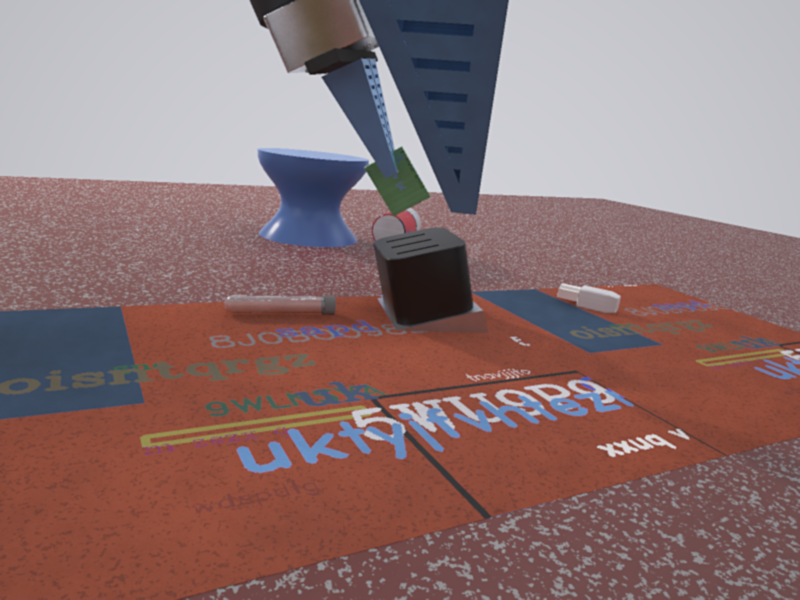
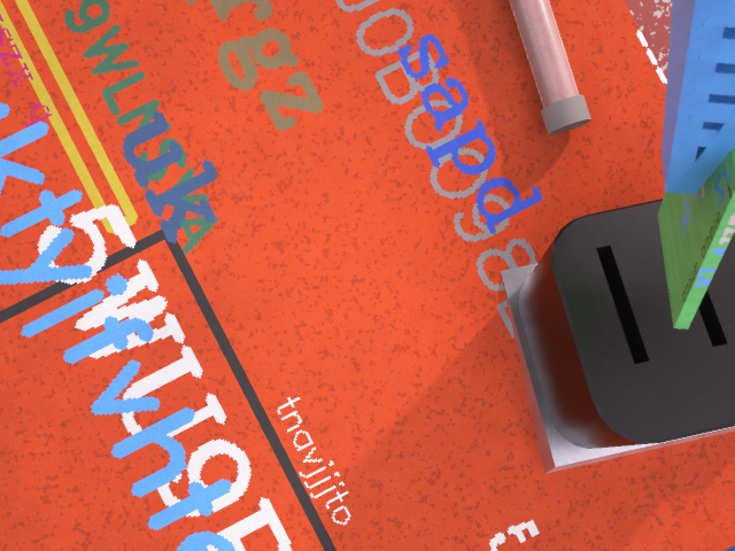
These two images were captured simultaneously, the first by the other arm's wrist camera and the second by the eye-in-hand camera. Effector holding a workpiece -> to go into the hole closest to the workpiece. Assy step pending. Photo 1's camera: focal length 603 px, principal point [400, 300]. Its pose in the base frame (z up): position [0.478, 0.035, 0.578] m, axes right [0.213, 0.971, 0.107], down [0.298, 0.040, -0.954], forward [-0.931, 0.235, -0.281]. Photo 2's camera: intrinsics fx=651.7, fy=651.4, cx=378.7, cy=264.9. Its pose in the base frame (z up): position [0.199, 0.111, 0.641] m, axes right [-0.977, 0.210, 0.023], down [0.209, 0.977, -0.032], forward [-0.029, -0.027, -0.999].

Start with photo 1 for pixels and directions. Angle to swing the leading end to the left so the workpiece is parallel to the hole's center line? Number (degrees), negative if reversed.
21
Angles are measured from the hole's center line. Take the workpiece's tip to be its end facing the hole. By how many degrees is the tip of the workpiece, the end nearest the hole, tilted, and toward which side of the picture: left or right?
21° to the right
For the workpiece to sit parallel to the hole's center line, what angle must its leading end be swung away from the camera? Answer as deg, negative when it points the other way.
-5
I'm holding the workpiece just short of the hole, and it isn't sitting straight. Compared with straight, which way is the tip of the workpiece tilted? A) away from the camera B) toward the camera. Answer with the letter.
A
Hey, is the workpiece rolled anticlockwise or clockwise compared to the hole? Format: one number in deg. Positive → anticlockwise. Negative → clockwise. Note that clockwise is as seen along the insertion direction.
-19
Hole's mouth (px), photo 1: [418, 249]
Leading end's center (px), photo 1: [411, 206]
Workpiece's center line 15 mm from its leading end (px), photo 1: [398, 183]
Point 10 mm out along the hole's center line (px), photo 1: [415, 232]
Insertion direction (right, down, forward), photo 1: [0.16, 0.93, 0.33]
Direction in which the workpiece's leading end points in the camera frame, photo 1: [0.50, 0.78, 0.37]
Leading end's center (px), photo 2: [671, 269]
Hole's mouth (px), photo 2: [622, 303]
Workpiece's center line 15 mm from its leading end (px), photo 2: [695, 207]
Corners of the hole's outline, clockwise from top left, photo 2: [596, 248], [610, 245], [649, 361], [634, 364]
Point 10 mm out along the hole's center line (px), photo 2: [639, 290]
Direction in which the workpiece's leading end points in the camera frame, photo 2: [0.11, 0.62, 0.78]
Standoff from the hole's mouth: 25 mm
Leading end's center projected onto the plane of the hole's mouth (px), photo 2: [622, 304]
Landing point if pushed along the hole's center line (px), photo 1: [418, 249]
